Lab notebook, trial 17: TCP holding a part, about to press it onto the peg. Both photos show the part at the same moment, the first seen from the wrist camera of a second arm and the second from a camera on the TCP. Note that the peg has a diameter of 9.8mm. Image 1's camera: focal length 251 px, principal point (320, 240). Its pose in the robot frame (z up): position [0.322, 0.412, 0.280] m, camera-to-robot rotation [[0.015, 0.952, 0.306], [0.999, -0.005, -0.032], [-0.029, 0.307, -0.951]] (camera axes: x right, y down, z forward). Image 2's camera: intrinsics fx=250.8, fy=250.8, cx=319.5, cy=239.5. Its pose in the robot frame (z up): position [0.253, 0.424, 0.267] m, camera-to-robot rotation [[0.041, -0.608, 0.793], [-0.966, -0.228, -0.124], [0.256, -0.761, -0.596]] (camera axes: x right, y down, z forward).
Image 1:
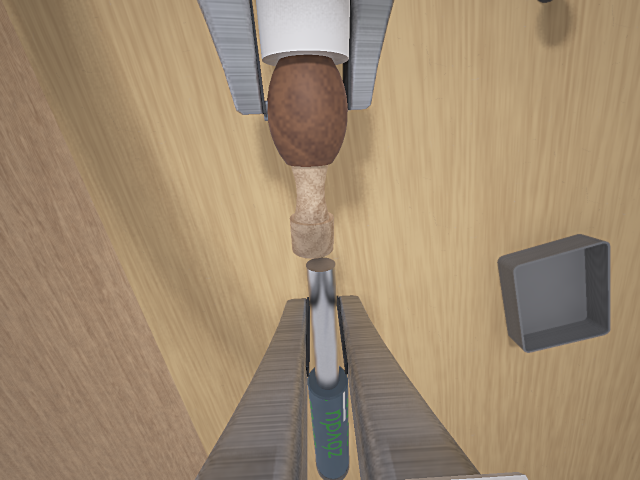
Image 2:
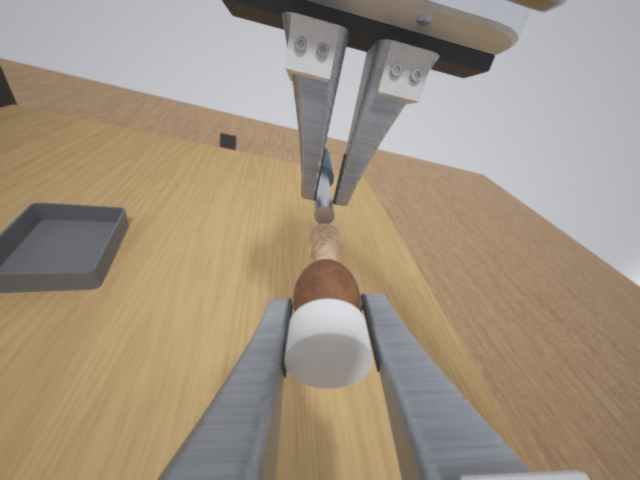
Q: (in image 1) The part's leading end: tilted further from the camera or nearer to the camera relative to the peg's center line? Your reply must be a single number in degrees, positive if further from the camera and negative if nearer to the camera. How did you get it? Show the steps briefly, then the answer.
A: If it were straight, the part would be seen about 64° from end-on
It's seen about 62° from end-on
Its back end leans 64 - 62 = 2° nearer to the camera, so its leading end points further from the camera
Answer: 2
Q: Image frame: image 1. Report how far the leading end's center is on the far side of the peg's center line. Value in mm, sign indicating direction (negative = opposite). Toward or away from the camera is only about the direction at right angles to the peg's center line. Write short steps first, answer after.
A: Image 1: leading end at (313, 248), peg at (320, 264)
Image 2: leading end at (324, 236), peg at (324, 215)
Let g be the gap along the axis, d the offset away from image 1's camera, and s the offset to the right in image 1
s ≈ -2.3 mm
In image 1 it looks 5.9 mm out along the axis: 0.87 g + 0.49 d + 0.01 s = 5.9
In image 2 it looks 10.3 mm out along the axis: 0.45 g + 0.86 d - 0.24 s = 10.3
Solving: g = 0.6 mm, d = 11.0 mm
Answer: 11.0
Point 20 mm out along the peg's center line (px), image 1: (317, 205)
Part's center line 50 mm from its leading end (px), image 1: (306, 91)
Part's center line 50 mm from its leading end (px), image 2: (326, 310)
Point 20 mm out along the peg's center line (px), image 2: (326, 237)
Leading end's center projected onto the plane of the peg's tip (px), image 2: (324, 236)
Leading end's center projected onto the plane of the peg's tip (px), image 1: (313, 249)
